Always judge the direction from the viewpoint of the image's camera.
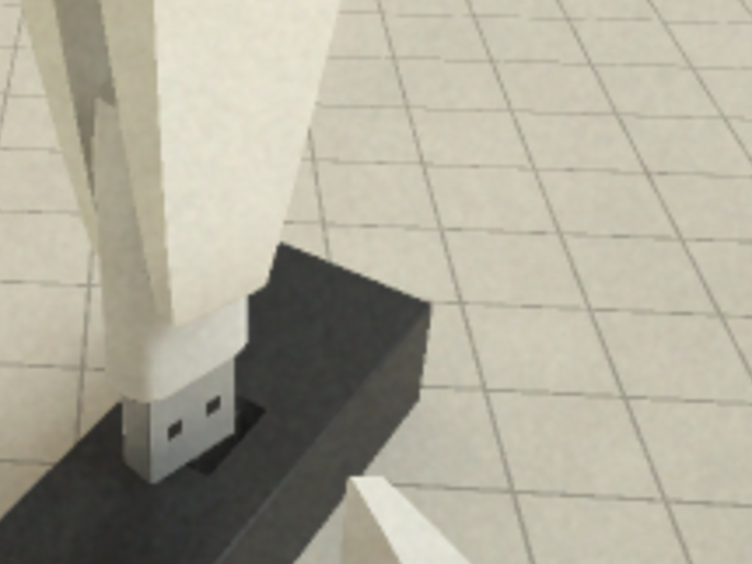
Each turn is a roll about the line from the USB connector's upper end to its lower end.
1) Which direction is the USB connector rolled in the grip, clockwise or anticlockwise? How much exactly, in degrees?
Anticlockwise, 7 degrees
